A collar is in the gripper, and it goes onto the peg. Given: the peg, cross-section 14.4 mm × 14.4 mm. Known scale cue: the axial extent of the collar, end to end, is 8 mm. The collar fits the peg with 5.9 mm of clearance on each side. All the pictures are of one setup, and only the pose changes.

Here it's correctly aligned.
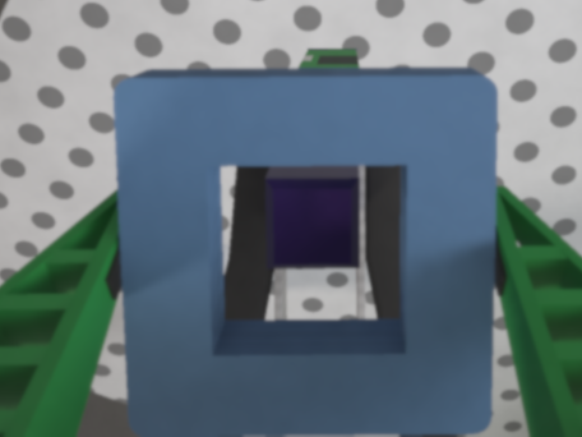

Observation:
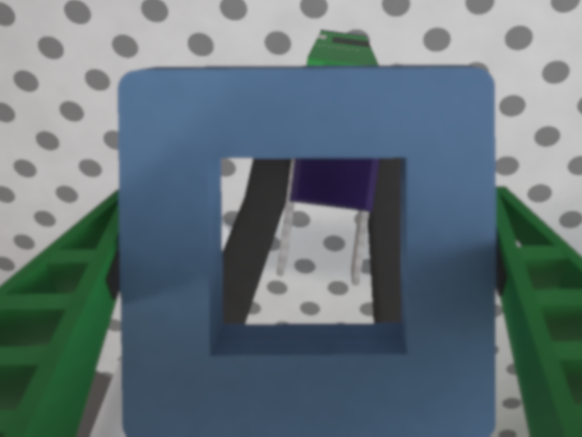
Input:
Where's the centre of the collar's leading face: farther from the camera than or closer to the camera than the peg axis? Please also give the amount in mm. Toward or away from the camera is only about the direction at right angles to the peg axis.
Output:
farther, 5.6 mm

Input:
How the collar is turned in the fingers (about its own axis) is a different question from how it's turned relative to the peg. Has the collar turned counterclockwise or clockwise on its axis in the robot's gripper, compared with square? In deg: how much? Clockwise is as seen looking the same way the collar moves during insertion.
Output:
0 deg
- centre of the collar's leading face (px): (311, 234)
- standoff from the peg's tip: 14.0 mm

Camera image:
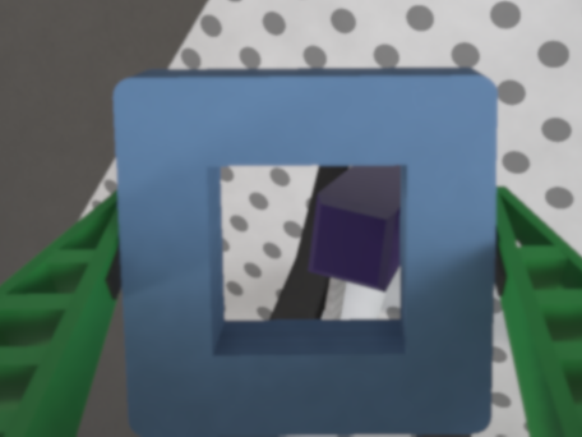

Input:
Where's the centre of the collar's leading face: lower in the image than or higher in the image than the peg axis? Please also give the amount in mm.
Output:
higher, 7.2 mm

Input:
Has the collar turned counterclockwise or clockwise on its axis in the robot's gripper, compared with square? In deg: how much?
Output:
0 deg
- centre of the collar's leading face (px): (311, 235)
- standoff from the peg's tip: 16.1 mm

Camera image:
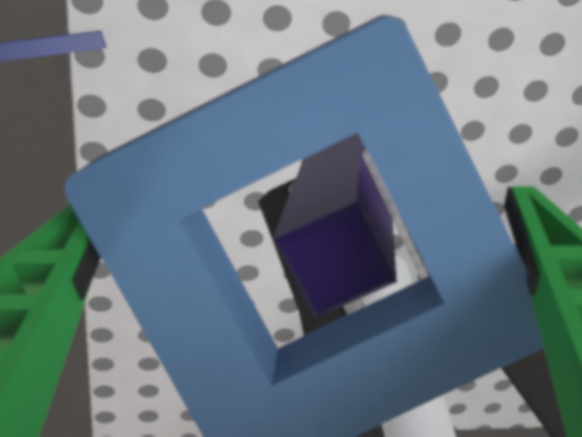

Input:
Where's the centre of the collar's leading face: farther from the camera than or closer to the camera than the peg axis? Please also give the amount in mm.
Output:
closer, 5.5 mm

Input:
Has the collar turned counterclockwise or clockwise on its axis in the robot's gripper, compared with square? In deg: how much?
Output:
counterclockwise, 26 deg
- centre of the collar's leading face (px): (316, 234)
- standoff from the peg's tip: 2.4 mm

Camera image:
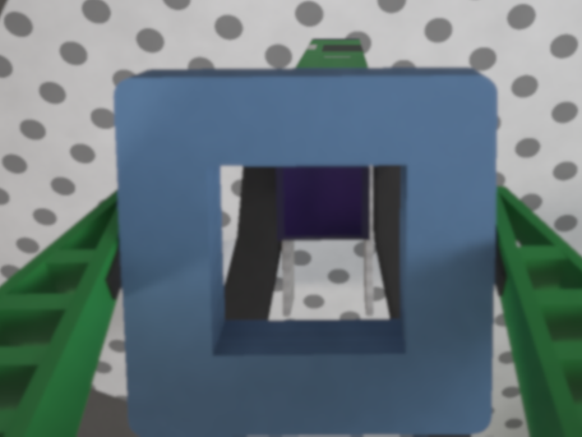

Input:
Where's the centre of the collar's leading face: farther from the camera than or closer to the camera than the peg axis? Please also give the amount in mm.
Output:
farther, 4.4 mm

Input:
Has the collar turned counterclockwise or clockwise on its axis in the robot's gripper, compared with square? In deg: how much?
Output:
0 deg
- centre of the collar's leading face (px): (311, 235)
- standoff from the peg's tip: 3.4 mm

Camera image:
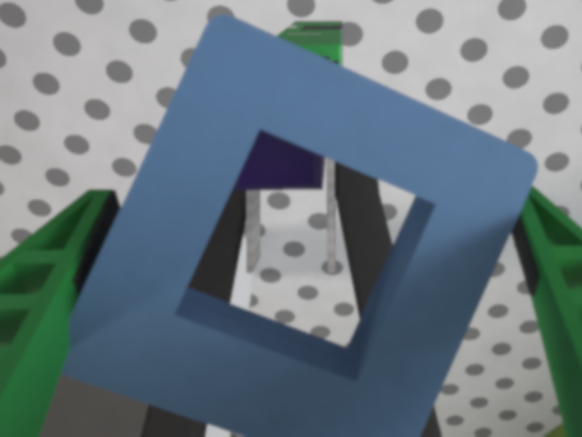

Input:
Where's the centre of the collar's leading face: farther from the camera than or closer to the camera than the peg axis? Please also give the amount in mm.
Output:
farther, 9.3 mm

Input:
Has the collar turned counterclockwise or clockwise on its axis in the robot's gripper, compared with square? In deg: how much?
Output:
clockwise, 25 deg
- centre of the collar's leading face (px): (304, 234)
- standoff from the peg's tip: 7.3 mm
